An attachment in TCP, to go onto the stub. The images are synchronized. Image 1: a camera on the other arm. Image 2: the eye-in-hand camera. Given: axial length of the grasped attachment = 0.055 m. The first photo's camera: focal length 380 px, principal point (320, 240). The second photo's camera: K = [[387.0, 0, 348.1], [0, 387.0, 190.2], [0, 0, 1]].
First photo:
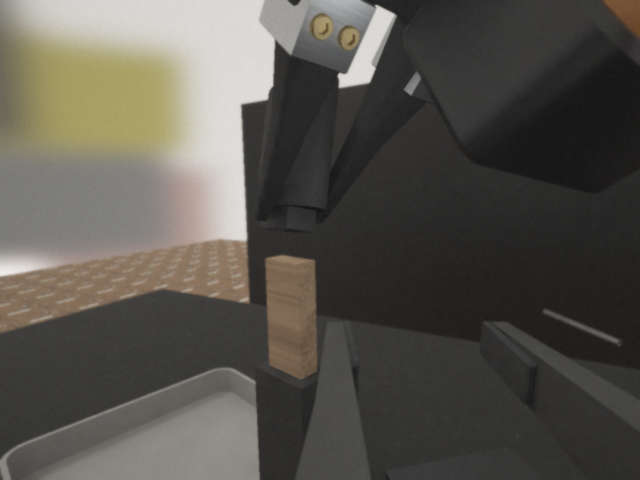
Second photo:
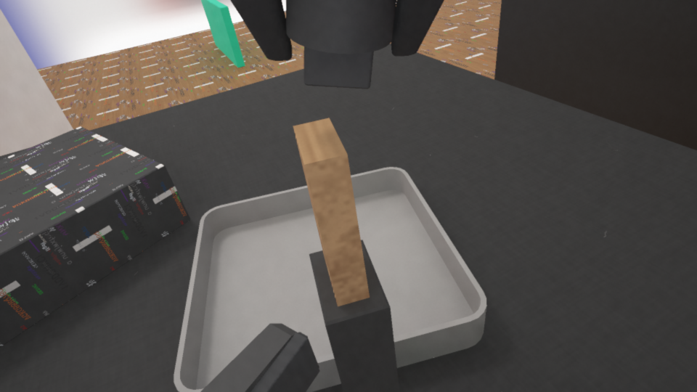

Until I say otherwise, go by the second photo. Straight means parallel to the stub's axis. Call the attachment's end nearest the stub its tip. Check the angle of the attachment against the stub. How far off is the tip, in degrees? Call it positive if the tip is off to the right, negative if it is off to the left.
-11.7°
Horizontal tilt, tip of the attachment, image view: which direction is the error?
Left
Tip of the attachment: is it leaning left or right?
Left.
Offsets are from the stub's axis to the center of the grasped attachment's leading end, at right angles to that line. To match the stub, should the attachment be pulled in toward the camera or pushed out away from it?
Pulled in
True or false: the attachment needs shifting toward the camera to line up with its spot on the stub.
True
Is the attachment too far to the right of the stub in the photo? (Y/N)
Y
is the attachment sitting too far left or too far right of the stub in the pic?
too far right
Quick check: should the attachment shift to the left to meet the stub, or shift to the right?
It should shift to the left.
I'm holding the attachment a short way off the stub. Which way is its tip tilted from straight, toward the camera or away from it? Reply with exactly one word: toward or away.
toward
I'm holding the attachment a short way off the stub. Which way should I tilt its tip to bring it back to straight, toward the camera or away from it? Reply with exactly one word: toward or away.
away
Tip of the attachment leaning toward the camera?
Yes
